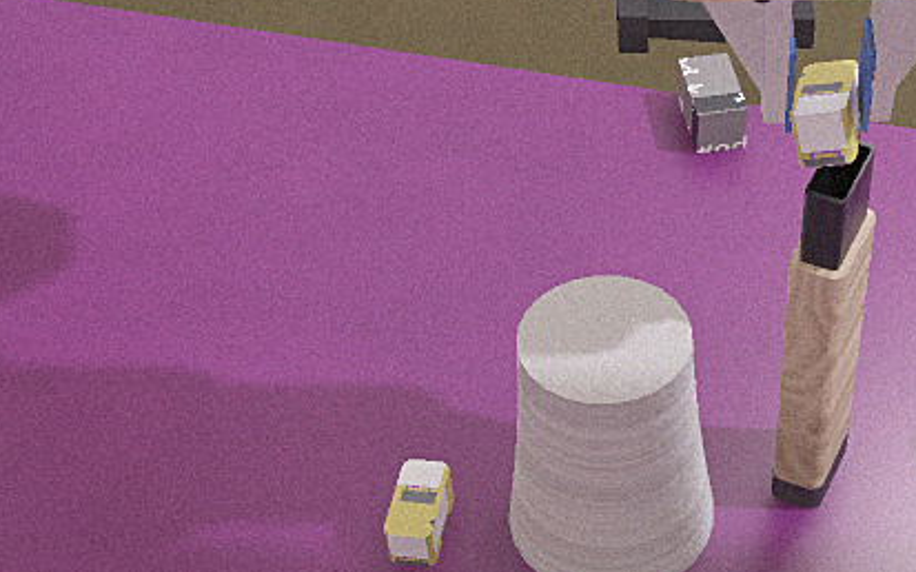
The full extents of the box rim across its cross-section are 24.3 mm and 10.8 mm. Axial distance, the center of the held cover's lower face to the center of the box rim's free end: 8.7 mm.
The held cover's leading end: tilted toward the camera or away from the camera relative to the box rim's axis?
toward
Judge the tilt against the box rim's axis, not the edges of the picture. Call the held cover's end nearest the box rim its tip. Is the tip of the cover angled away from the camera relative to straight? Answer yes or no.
no
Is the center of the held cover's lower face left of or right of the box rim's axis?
left
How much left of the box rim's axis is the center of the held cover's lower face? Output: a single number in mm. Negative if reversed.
2.4
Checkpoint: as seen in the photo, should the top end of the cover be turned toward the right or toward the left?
right
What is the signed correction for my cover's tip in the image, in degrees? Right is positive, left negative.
-15°
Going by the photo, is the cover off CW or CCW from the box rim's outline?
It's off 13° CCW.
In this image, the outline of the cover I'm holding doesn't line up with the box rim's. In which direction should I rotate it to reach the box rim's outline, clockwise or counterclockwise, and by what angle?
Clockwise, 13°.
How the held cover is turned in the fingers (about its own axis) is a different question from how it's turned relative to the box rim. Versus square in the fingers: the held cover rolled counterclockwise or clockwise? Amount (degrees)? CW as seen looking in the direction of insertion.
clockwise, 12°
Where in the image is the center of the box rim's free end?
(840,168)
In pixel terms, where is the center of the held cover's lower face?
(833,139)
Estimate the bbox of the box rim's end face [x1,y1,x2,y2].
[802, 133, 877, 205]
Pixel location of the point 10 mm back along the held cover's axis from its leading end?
(826,102)
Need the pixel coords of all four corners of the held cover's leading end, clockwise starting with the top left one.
(813,116), (867,110), (854,164), (798,169)
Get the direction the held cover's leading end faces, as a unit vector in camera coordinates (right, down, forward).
[0.21, 0.81, 0.55]
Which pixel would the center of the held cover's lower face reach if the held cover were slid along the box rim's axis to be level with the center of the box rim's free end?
(830,166)
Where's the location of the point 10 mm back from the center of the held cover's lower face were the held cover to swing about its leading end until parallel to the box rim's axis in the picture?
(836,107)
